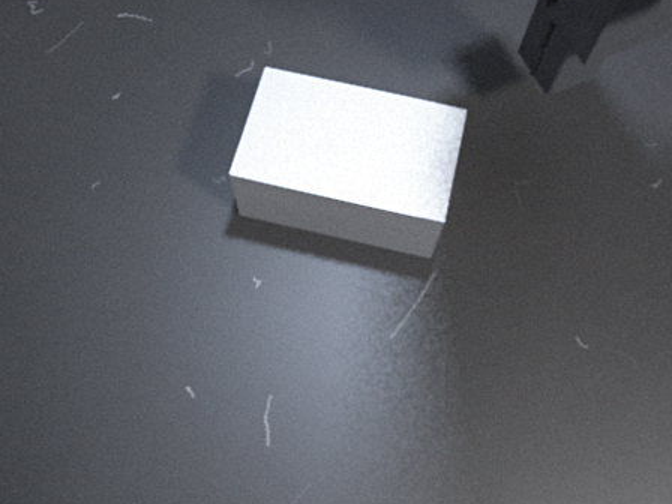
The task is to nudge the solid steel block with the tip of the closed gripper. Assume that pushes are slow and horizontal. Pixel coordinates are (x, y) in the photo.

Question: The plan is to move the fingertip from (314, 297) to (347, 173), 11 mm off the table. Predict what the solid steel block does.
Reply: It slides along with almost no turn.
